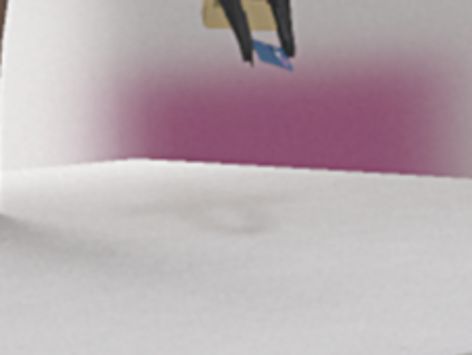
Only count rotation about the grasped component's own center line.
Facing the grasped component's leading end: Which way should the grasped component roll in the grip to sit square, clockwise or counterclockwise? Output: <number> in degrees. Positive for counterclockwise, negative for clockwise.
26

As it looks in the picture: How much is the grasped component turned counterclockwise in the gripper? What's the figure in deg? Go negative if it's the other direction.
-26

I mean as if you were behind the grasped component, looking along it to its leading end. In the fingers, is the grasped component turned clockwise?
no
